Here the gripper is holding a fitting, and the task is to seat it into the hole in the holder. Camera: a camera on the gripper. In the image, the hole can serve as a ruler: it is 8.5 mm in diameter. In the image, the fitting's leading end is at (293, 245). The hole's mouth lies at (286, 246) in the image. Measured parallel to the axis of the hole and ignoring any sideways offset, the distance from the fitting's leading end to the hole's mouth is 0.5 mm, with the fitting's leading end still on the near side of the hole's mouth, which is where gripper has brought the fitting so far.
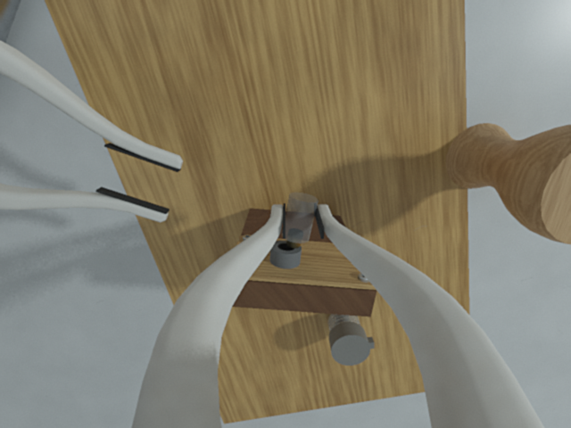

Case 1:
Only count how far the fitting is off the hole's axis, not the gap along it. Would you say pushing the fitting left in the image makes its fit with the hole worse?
No
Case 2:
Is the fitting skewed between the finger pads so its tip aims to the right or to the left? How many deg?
10.8 deg left
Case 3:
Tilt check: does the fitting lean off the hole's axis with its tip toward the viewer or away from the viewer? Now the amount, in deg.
0.0 deg
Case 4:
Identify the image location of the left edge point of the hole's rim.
(278, 245)
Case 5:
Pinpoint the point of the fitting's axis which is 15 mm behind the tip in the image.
(298, 219)
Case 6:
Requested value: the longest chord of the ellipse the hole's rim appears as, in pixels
16
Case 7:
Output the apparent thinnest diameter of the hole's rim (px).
7
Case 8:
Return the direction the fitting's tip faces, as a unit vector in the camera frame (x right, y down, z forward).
[-0.19, 0.92, 0.35]
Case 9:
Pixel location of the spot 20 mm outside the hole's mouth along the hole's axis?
(289, 211)
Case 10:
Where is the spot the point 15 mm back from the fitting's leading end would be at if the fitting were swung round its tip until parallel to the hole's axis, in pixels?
(295, 219)
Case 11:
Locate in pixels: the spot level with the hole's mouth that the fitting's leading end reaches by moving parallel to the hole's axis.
(293, 246)
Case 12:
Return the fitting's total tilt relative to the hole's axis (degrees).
5.7
